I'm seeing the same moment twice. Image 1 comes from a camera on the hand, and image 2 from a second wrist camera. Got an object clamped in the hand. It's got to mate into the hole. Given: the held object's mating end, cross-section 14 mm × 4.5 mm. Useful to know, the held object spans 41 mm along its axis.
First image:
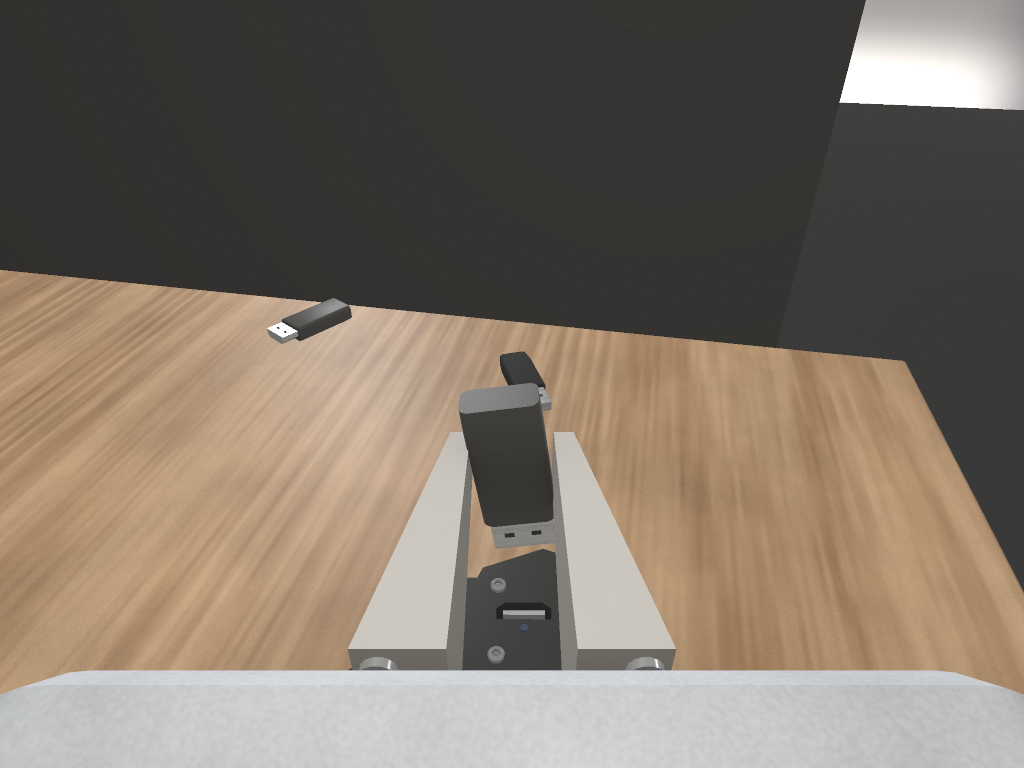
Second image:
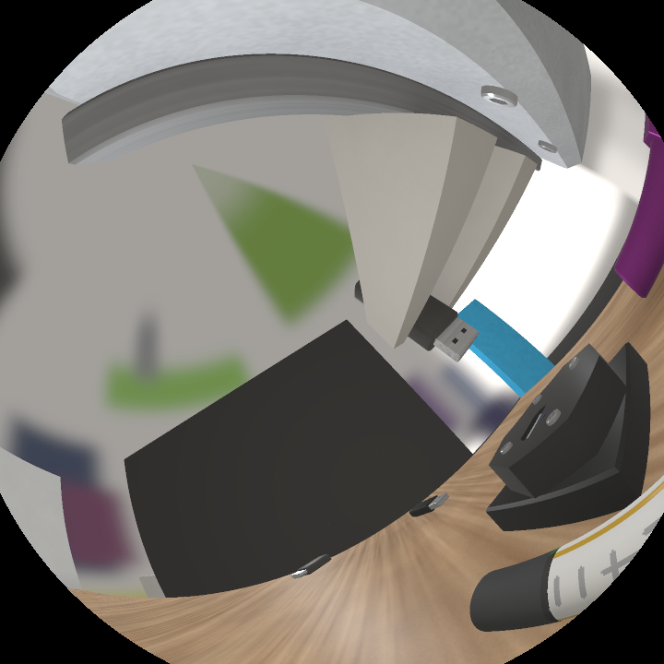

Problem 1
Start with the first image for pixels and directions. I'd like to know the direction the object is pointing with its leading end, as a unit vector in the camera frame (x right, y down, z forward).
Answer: [0.14, 0.81, 0.56]

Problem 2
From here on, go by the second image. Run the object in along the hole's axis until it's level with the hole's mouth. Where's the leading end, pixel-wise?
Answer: (540, 418)

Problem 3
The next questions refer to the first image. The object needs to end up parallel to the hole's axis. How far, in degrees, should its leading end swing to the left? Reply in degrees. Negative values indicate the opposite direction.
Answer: 8

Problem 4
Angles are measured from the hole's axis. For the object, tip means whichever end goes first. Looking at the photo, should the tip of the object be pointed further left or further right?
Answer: It should be pointed further left.

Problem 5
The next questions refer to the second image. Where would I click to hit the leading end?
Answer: (468, 348)

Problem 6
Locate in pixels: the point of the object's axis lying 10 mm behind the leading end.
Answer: (442, 330)

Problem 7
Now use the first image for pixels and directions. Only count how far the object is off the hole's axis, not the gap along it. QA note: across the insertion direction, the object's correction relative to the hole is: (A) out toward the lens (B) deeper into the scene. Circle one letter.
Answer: B

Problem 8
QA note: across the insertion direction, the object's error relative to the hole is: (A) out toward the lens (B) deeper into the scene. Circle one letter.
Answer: A

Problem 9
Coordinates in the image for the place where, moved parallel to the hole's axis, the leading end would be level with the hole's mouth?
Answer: (523, 622)

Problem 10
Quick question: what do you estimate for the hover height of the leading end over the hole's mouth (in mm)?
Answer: 31.1

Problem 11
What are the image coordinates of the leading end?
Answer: (525, 539)

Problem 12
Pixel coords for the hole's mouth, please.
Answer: (523, 610)

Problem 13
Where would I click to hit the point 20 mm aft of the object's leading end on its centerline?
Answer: (513, 476)

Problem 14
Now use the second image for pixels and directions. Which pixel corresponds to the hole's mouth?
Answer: (532, 424)

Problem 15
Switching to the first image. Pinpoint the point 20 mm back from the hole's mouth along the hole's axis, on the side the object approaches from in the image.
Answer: (524, 559)

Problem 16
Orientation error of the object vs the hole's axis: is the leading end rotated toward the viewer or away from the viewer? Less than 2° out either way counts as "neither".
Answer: neither

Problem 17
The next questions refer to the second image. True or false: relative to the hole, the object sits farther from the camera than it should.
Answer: False

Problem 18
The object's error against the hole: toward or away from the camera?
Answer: Toward

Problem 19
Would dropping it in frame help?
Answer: Yes

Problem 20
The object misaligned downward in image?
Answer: No
